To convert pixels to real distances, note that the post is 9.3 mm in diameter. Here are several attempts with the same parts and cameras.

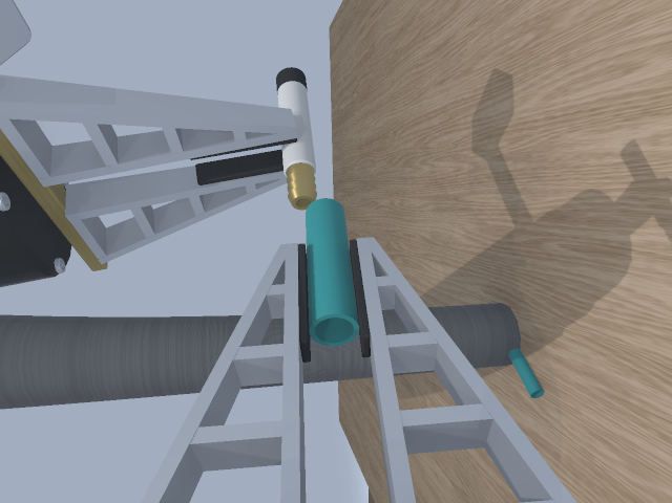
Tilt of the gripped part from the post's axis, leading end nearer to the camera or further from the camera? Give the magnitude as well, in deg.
further, 16.5 deg

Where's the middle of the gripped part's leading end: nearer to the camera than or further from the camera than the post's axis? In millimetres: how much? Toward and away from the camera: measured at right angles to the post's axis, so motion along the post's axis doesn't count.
further, 2.8 mm

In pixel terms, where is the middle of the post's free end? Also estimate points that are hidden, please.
(303, 203)

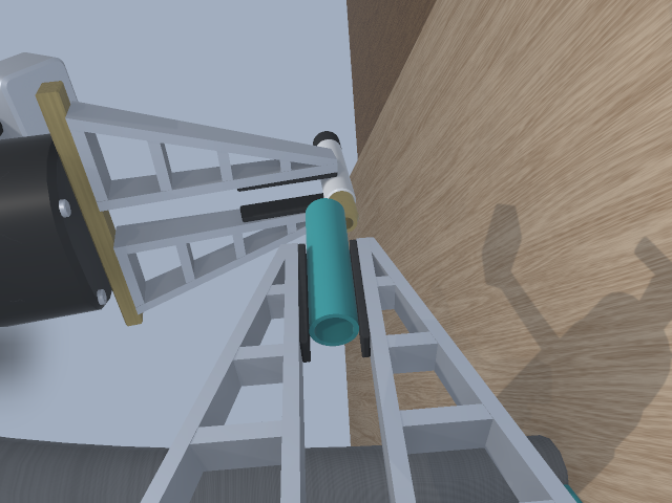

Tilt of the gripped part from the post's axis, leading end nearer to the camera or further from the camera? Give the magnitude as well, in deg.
nearer, 3.0 deg

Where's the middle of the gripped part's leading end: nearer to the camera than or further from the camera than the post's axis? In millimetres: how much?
nearer, 6.0 mm

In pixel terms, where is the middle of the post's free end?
(346, 223)

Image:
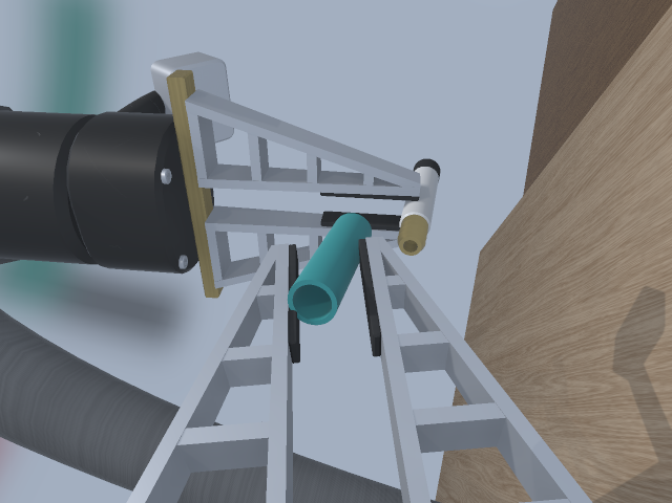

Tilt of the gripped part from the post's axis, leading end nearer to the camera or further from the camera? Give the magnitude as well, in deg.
further, 9.5 deg

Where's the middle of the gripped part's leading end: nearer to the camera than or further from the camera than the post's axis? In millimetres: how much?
nearer, 1.0 mm

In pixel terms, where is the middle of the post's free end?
(410, 246)

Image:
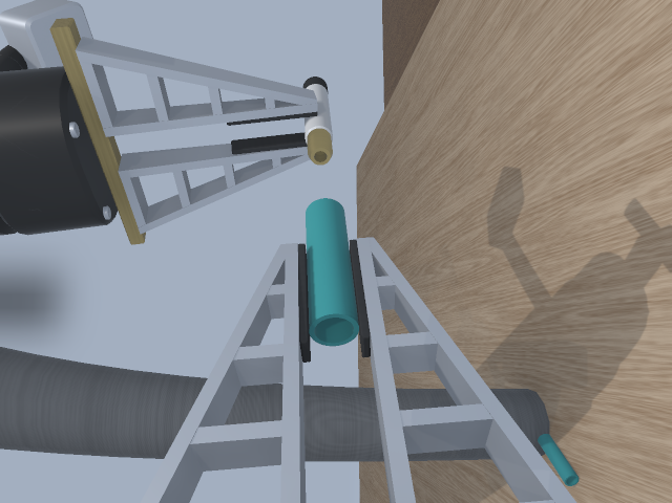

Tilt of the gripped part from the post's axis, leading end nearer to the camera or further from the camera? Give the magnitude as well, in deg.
0.0 deg

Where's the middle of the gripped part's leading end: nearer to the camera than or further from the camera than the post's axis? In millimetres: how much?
0.0 mm

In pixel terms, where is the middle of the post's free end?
(320, 156)

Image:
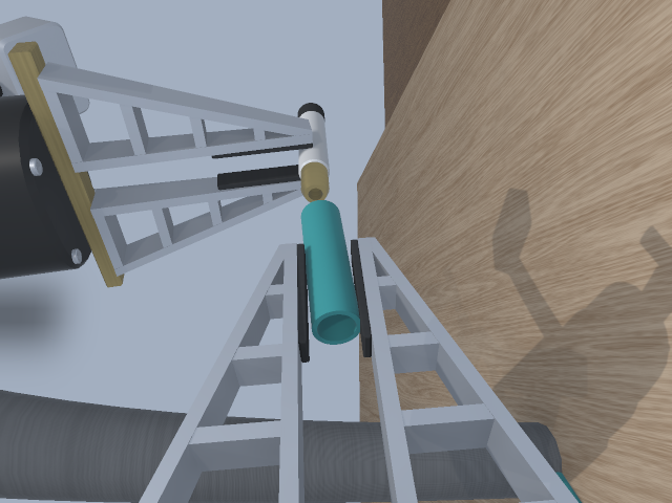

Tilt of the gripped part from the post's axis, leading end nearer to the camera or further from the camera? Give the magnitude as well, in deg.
further, 0.3 deg

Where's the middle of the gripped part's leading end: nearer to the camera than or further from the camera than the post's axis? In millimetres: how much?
further, 2.6 mm

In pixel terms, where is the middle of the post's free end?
(315, 194)

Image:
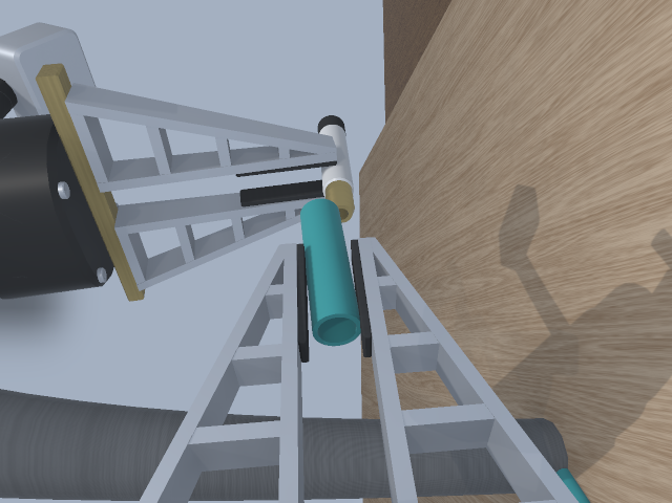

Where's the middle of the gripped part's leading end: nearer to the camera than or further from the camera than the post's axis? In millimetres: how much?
nearer, 3.4 mm

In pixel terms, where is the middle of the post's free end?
(341, 214)

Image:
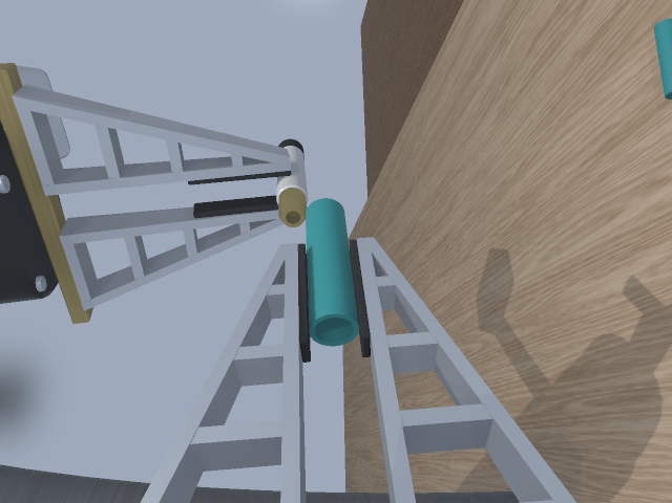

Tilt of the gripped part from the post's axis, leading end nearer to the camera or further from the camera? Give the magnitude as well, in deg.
nearer, 9.8 deg

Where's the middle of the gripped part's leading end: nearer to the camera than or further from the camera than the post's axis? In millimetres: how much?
nearer, 1.1 mm

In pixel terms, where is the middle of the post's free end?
(293, 217)

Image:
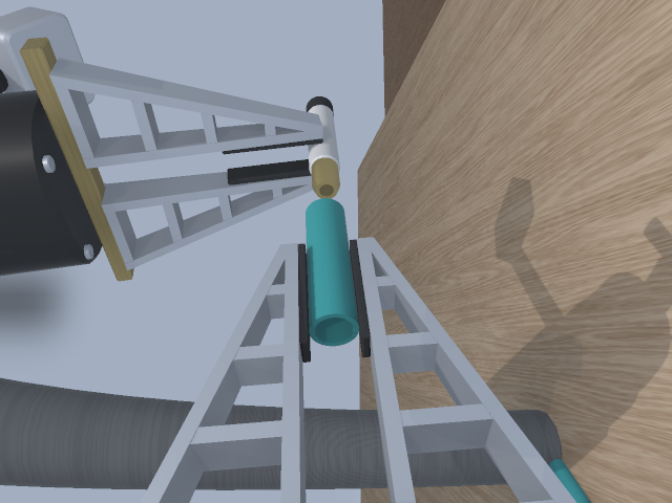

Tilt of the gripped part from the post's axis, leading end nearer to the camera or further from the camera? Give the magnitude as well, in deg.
0.0 deg

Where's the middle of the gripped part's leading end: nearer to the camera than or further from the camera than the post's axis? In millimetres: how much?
further, 2.2 mm

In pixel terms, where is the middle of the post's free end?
(326, 190)
